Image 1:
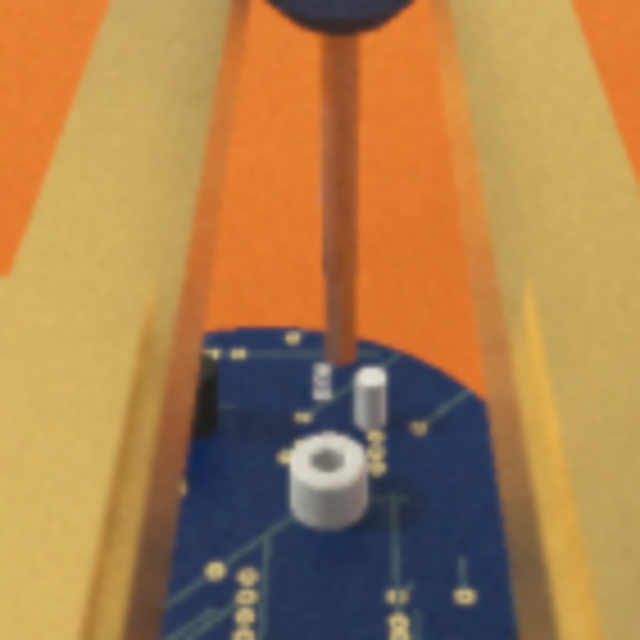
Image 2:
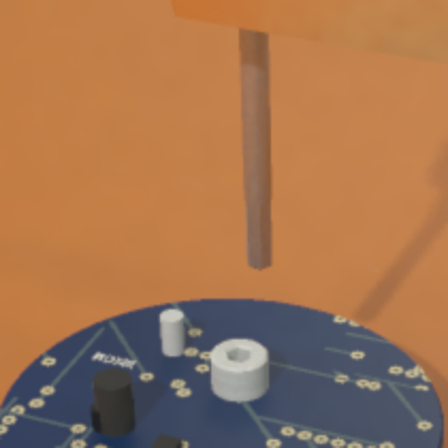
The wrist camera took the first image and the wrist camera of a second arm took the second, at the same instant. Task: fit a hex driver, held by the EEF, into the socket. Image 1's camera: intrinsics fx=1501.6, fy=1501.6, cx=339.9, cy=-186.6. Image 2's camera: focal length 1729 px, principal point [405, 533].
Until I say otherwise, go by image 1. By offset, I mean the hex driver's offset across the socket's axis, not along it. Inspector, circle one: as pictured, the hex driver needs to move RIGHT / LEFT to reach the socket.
Left

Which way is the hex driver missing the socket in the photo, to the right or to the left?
It's missing it to the right.

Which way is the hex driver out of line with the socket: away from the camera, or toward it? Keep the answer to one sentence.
It is out of line toward the camera.

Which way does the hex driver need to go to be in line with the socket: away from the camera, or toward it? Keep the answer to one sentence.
It needs to go away from the camera.

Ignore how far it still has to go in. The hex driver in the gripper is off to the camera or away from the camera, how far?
To the camera, 3 mm.
